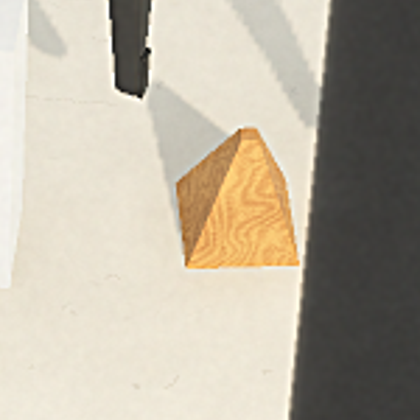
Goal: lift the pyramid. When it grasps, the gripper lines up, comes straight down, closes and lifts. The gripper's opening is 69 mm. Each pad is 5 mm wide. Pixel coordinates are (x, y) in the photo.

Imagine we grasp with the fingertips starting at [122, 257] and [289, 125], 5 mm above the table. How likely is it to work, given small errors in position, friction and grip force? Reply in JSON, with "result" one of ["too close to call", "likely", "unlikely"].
{"result": "unlikely"}
